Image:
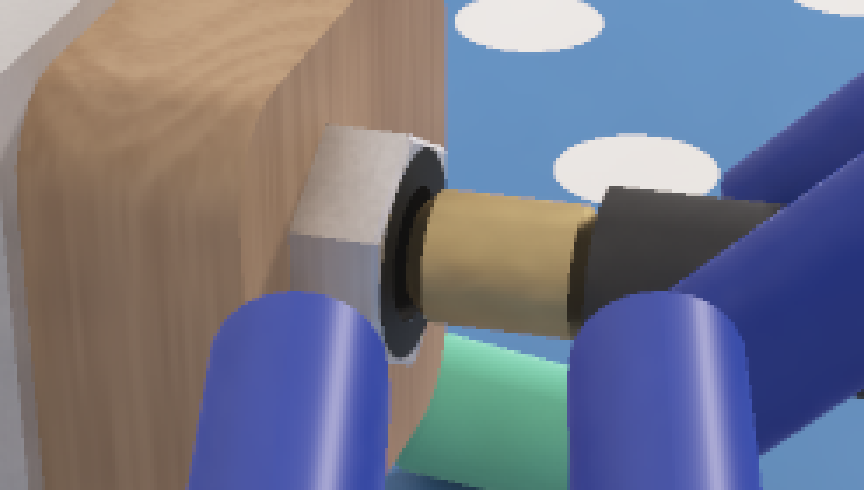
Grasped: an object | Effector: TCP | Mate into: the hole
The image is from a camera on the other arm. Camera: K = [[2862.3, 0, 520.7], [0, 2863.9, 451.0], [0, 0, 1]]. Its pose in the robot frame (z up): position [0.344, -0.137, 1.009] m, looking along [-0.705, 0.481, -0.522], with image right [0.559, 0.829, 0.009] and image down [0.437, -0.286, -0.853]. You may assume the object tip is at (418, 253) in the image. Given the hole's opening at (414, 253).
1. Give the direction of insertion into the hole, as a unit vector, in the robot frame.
[-0.77, -0.64, 0.00]

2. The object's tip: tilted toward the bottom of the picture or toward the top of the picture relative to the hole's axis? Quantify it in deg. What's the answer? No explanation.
1 degree down

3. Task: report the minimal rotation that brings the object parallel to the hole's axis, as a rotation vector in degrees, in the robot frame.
[0, 0, -3]

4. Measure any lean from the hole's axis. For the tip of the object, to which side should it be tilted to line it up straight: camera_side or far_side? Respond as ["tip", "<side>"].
["tip", "far_side"]

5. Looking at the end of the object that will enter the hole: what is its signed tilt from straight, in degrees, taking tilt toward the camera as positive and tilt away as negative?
3°
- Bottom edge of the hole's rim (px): (404, 321)
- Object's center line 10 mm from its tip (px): (549, 268)
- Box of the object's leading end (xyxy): [406, 206, 430, 299]
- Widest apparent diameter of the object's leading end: 94 px
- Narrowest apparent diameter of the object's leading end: 22 px
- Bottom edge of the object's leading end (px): (413, 299)
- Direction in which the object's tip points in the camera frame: [-0.97, -0.13, 0.19]
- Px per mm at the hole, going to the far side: 3.7
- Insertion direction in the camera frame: [-0.96, -0.15, 0.23]
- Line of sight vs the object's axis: 76 degrees

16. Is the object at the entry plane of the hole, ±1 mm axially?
Yes
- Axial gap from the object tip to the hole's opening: 0.3 mm
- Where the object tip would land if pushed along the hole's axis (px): (414, 252)
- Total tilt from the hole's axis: 3 degrees
